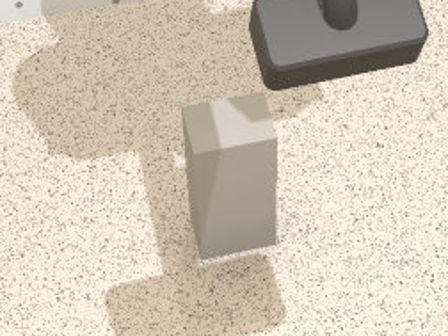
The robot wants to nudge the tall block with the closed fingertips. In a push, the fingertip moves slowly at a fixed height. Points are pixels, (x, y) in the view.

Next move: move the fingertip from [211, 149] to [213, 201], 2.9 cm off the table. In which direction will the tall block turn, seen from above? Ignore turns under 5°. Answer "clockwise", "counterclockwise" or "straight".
counterclockwise
